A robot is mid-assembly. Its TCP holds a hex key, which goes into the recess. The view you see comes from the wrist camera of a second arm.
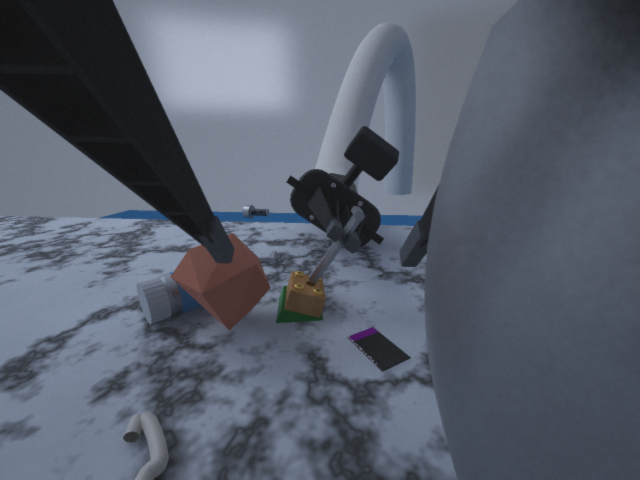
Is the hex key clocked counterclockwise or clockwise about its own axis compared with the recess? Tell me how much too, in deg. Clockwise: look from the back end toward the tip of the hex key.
Hard to tell from this view: probably between 14° clockwise and 31° counterclockwise. A closer look or another angle would help.

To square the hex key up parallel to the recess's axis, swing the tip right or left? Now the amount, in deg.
16° right

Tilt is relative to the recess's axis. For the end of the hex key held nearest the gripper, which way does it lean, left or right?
right

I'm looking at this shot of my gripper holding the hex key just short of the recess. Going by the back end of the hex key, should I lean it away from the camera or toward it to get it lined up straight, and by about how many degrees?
Toward the camera, 3°
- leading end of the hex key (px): (312, 280)
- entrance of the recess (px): (310, 284)
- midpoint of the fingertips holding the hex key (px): (344, 239)
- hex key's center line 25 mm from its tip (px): (332, 252)
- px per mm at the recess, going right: 1.4
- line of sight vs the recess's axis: 65°
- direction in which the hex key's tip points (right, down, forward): [-0.56, 0.80, 0.22]
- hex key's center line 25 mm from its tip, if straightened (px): (322, 248)
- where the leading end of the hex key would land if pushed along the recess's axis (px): (310, 284)
